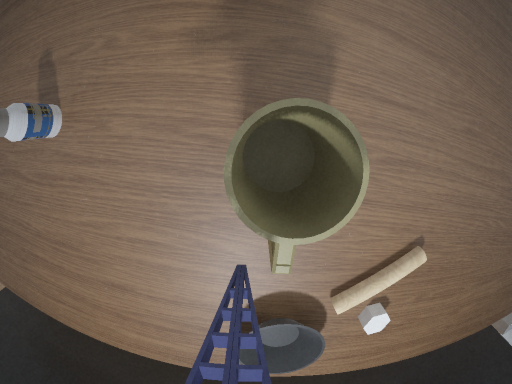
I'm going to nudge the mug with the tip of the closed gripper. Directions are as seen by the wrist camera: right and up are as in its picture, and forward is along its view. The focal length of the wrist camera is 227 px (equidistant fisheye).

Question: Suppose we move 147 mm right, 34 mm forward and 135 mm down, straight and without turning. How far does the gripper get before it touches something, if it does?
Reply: All the way
